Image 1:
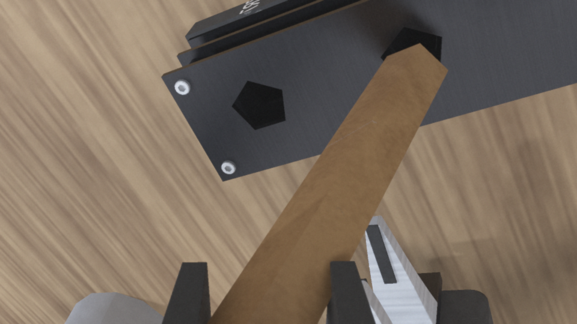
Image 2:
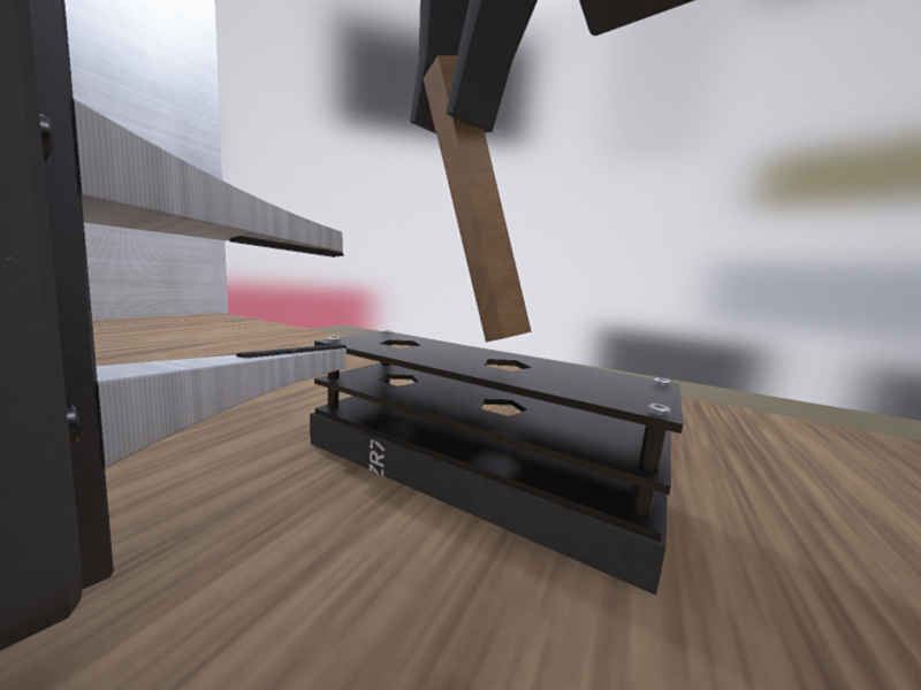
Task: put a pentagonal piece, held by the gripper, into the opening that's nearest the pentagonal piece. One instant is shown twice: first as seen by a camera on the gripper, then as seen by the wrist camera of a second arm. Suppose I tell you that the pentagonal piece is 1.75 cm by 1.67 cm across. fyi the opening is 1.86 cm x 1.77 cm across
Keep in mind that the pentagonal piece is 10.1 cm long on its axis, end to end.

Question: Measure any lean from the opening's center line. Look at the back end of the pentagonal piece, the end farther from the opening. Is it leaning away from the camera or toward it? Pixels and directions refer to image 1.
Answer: Away
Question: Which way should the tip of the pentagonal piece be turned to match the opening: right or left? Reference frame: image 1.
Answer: Left
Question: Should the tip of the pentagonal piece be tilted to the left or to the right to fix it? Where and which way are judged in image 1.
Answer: The tip should be tilted to the left.
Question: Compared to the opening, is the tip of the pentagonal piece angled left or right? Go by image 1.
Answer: Right.
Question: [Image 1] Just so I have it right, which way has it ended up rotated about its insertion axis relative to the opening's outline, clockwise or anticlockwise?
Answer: Clockwise
